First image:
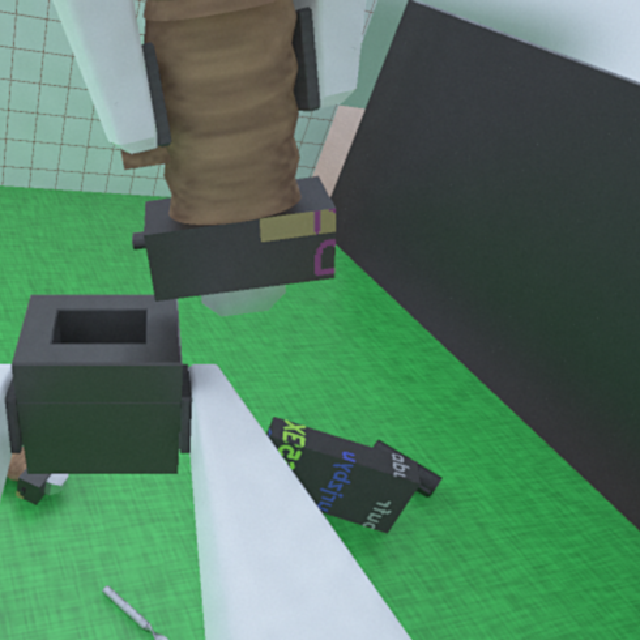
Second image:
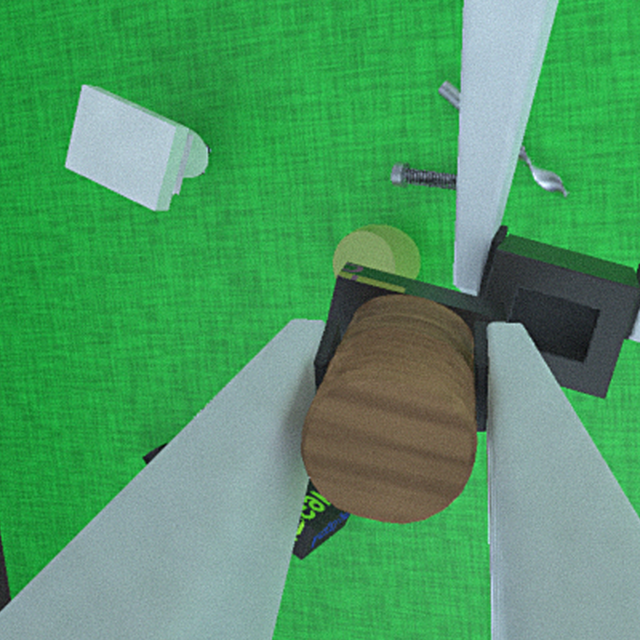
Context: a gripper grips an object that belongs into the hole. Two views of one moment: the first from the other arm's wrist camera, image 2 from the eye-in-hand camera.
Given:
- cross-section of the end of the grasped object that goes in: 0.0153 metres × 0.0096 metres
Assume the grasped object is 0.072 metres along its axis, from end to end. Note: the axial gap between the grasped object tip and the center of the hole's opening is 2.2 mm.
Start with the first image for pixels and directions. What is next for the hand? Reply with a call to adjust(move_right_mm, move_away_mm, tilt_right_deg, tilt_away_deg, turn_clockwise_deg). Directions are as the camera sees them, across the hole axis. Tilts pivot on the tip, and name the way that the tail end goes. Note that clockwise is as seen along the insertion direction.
adjust(-27.3, -4.8, 9, 0, -1)
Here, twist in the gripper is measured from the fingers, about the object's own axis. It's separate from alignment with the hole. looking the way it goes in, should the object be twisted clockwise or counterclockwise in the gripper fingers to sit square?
counterclockwise
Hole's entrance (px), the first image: [100, 325]
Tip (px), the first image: [243, 306]
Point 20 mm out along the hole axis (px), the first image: [95, 228]
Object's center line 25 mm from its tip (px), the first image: [232, 181]
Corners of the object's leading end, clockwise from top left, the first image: [219, 301], [264, 295], [268, 310], [221, 316]
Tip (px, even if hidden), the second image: [418, 307]
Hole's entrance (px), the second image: [551, 325]
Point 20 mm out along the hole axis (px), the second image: [545, 349]
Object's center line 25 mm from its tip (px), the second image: [411, 342]
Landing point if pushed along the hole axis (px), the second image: [421, 305]
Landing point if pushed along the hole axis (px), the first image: [242, 315]
